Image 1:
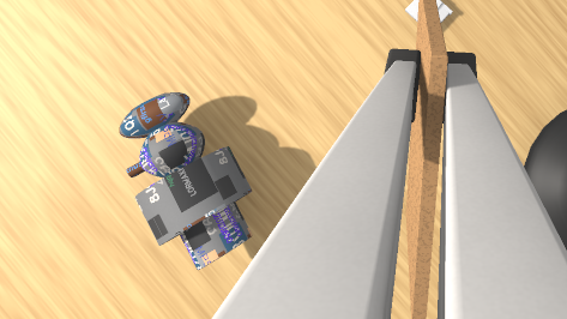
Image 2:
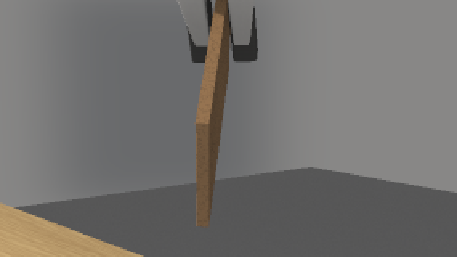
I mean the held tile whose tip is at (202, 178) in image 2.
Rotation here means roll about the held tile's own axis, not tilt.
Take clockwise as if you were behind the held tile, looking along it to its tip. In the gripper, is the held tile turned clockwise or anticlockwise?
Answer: anticlockwise
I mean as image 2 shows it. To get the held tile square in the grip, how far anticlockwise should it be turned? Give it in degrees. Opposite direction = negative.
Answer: 6
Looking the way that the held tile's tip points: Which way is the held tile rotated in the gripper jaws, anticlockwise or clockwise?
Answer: anticlockwise
